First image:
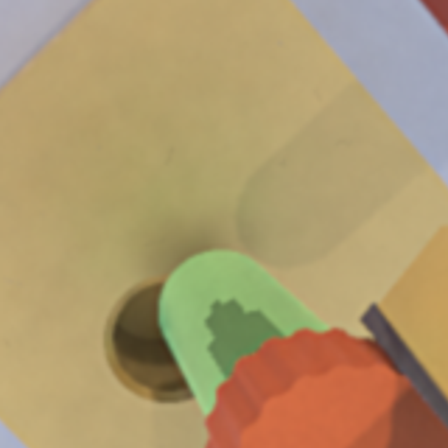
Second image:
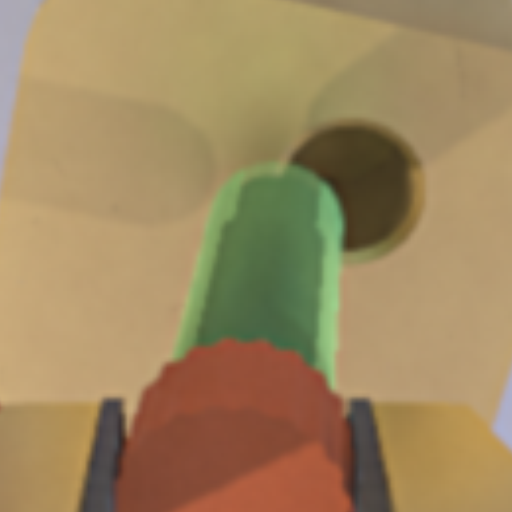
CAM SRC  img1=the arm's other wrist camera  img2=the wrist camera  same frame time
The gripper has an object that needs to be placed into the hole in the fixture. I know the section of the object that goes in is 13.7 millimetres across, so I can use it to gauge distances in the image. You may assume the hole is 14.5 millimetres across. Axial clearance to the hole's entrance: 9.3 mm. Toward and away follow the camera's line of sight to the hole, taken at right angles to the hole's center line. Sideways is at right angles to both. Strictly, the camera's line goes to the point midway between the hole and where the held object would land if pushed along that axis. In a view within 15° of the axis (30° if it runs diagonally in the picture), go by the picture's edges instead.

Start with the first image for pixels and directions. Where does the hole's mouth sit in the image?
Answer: (170, 339)

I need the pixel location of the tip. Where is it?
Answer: (217, 307)

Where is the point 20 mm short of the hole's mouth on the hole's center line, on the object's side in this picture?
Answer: (187, 388)

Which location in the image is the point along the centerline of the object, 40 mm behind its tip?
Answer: (290, 404)

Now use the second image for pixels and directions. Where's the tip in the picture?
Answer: (275, 222)

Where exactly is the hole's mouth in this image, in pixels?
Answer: (348, 193)

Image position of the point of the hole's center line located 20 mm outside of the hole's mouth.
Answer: (355, 260)

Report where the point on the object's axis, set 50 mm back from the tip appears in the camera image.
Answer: (240, 449)

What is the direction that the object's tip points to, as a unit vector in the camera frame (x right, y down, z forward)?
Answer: [0.07, -0.42, 0.91]

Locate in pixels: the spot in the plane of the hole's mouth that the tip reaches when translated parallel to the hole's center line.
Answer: (276, 193)

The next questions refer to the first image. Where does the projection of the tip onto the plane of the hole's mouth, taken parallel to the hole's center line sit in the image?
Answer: (207, 289)

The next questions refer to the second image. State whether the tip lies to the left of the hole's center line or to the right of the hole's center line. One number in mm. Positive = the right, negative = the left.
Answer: -8

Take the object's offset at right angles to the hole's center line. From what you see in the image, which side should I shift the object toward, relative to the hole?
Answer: The right

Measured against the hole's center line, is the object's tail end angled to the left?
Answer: yes

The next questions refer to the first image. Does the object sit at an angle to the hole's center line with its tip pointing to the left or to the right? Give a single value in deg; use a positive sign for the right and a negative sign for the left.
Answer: -2

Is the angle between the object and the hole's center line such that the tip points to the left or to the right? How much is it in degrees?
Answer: left, 2 deg

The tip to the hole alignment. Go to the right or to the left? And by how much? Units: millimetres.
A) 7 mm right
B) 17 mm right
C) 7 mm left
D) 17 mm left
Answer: C
